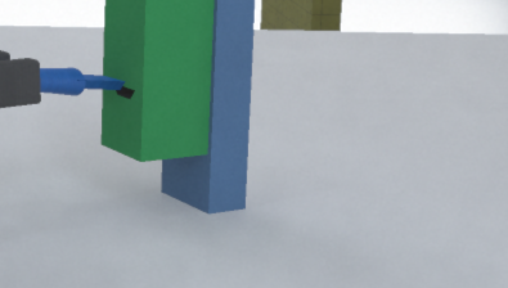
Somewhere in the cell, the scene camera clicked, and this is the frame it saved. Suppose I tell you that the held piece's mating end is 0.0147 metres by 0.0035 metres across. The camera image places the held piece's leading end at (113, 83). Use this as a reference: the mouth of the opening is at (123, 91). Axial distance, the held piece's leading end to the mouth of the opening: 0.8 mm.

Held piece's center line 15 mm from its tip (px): (78, 81)
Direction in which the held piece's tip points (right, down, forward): [0.84, 0.03, 0.54]
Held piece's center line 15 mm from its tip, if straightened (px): (76, 86)
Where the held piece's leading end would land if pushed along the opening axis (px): (115, 83)
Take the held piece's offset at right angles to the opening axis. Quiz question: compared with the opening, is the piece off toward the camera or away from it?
Away from it
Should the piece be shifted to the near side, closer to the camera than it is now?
Yes
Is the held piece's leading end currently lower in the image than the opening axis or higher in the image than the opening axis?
Higher
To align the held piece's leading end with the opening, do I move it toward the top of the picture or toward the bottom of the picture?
Down
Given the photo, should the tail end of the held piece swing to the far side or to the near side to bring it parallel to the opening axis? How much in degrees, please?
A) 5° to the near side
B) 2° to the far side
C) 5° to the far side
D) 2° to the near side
C
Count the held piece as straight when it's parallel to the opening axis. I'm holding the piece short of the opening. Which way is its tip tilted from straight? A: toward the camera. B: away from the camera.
B
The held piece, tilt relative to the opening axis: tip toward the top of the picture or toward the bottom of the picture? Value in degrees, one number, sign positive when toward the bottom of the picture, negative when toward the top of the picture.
6
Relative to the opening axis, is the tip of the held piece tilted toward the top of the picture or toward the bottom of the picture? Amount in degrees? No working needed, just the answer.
6° down
